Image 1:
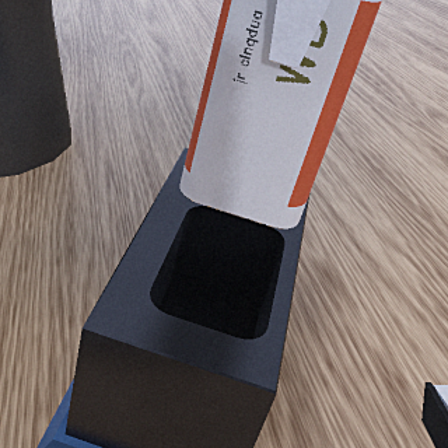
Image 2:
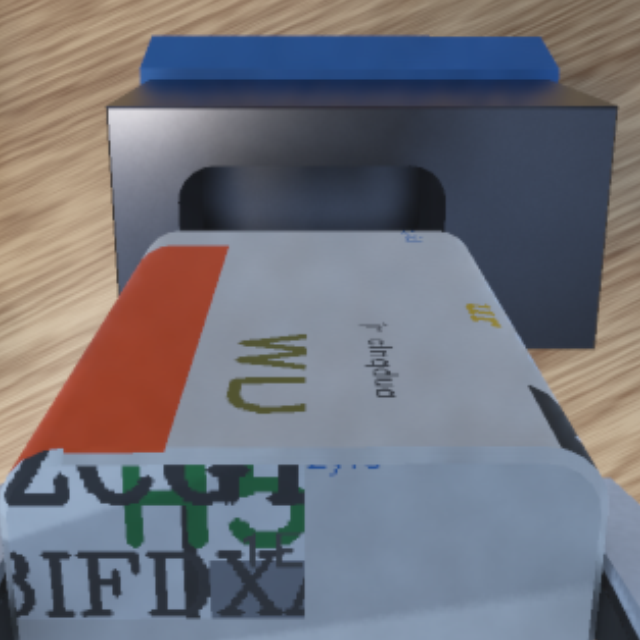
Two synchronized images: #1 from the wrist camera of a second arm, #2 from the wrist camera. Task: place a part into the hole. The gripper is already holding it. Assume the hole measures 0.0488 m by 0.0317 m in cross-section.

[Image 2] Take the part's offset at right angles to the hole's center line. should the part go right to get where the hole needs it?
yes
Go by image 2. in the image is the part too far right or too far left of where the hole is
too far left
